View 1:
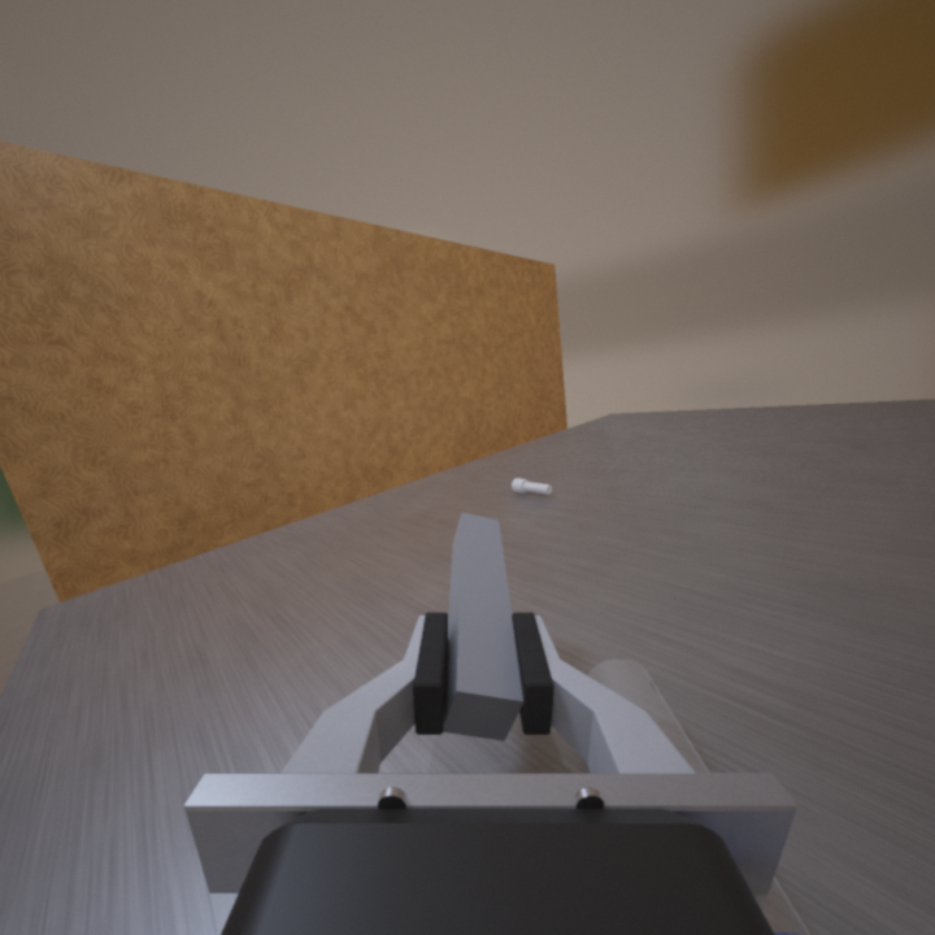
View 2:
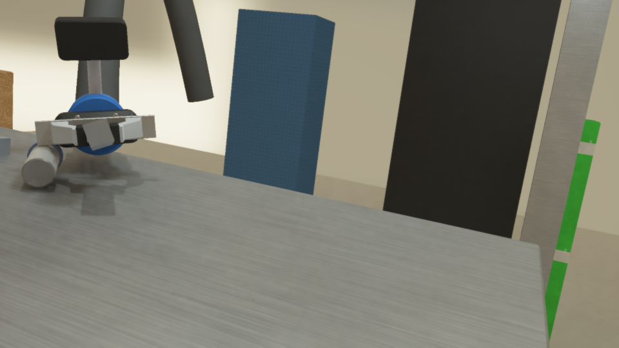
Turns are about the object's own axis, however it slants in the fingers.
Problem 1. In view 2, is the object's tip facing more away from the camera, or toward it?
Toward

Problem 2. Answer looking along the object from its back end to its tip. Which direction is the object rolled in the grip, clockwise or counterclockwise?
Clockwise
